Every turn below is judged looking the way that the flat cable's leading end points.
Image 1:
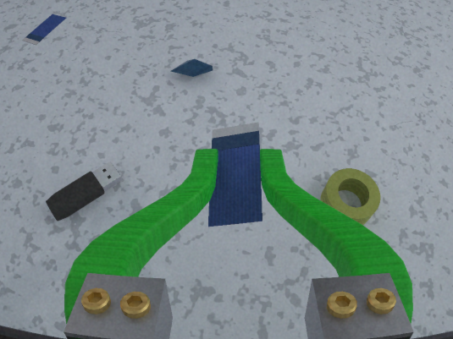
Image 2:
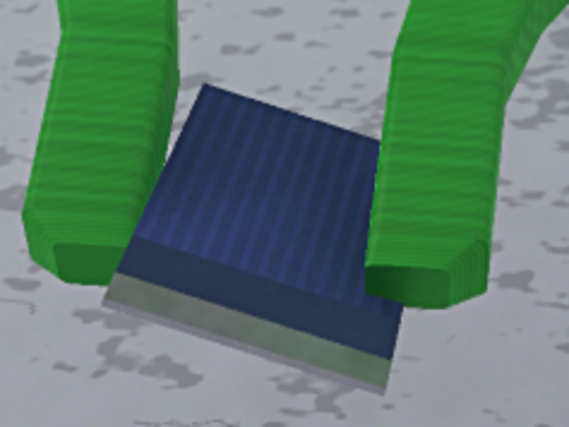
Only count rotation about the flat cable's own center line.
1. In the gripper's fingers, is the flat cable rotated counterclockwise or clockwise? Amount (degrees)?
15.2 deg counterclockwise
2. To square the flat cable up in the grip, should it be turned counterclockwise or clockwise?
clockwise
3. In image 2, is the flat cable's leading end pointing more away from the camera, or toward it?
toward
